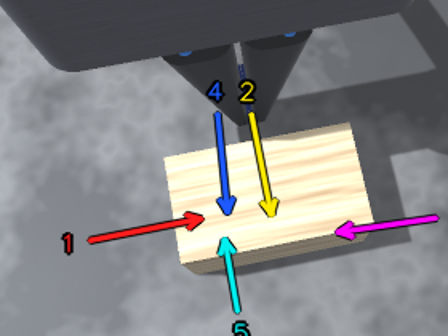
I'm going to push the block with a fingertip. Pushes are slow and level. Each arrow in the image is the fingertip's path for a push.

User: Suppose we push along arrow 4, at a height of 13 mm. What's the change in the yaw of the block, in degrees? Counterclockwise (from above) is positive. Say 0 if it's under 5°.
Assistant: 29

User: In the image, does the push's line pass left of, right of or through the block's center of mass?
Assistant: Left of it

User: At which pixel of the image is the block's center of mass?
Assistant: [269, 201]

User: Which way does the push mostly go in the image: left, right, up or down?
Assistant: down

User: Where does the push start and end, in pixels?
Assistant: From [217, 114] to [227, 212]
